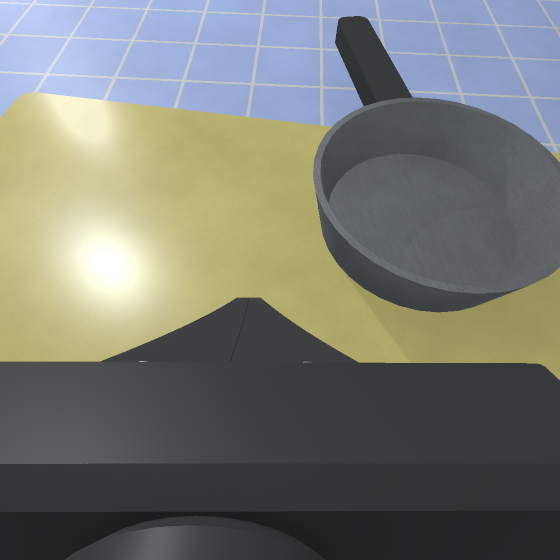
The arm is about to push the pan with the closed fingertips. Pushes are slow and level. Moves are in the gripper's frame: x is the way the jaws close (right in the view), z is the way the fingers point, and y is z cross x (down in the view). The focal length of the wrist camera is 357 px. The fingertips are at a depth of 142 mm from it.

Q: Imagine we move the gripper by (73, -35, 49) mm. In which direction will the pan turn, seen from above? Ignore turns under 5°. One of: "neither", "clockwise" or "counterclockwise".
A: neither
